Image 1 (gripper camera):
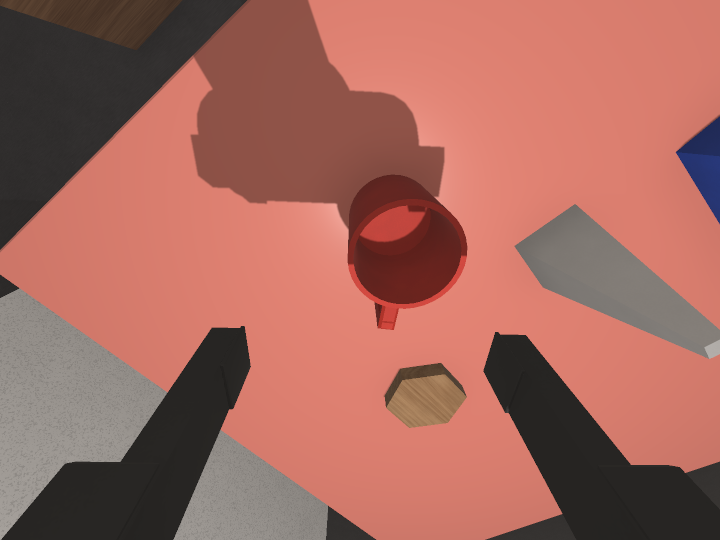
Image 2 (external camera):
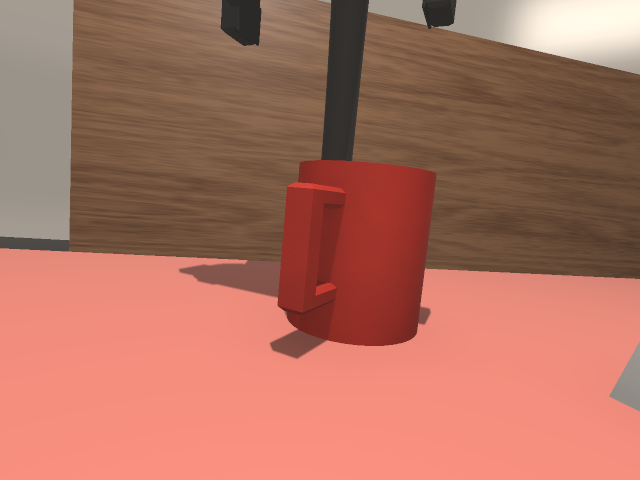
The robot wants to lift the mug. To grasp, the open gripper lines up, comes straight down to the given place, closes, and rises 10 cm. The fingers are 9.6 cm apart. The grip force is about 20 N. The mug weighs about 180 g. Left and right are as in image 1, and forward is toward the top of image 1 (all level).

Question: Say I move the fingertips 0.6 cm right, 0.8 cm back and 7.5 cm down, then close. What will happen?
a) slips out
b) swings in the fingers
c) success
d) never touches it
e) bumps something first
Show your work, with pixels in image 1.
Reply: Open fingertips: (297, 276) and (448, 281)
Their height above the table: 7.4 cm
Way in: a finger hits the mug at (456, 272).
Answer: e
